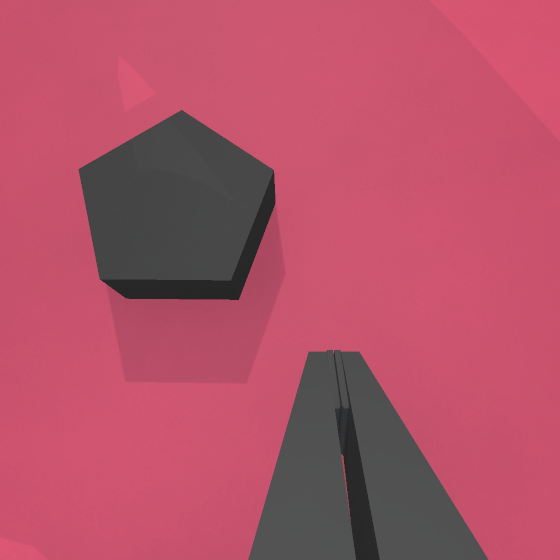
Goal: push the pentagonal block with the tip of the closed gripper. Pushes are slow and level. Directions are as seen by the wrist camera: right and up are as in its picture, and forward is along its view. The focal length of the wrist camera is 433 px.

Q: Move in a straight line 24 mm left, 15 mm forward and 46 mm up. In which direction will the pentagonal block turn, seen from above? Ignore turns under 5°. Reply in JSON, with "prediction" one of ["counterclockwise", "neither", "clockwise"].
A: {"prediction": "counterclockwise"}

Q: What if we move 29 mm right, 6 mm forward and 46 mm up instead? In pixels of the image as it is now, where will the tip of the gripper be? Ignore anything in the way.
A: (452, 171)

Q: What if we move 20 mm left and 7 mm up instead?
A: (238, 341)

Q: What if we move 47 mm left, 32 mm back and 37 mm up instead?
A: (36, 164)
